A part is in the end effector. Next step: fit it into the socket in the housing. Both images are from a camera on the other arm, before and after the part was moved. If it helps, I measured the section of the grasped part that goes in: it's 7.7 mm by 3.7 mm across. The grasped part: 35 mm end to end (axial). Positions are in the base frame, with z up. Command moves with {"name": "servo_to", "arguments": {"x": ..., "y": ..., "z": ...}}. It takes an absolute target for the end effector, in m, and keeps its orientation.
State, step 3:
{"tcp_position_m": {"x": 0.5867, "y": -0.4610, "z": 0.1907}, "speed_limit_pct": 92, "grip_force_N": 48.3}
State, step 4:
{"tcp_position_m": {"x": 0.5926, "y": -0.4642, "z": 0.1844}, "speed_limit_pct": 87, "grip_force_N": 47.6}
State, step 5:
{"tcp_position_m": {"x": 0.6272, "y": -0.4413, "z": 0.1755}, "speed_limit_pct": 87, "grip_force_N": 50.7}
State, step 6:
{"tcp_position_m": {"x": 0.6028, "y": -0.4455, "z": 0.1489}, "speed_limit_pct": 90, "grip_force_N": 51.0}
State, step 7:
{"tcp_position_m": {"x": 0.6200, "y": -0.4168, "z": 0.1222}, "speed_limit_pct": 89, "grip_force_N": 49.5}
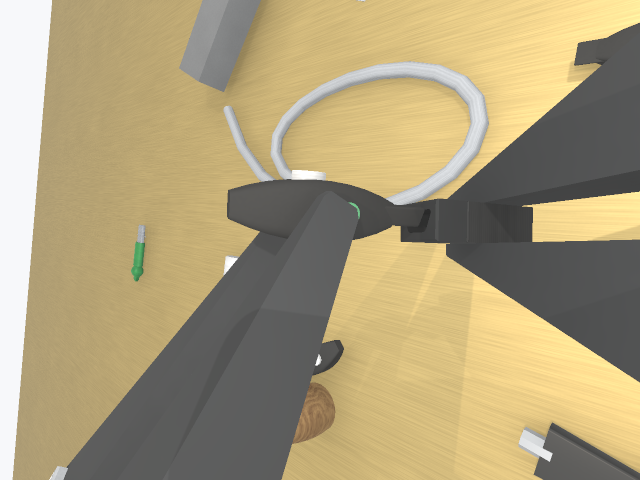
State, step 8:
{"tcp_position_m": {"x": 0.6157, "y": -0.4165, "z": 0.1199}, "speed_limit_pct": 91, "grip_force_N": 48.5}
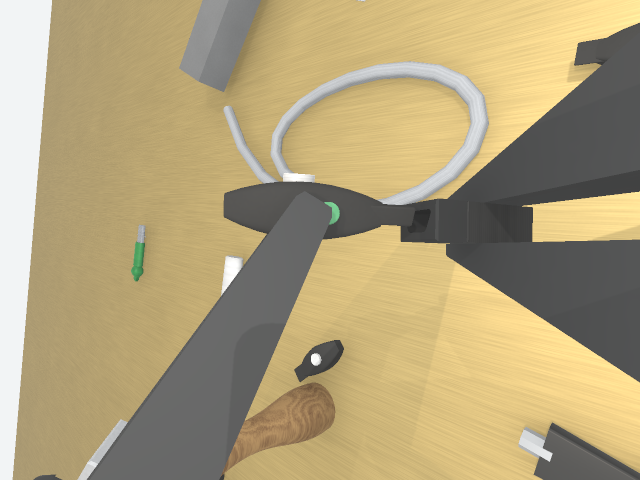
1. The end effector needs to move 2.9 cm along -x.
{"name": "servo_to", "arguments": {"x": 0.5867, "y": -0.4165, "z": 0.1199}}
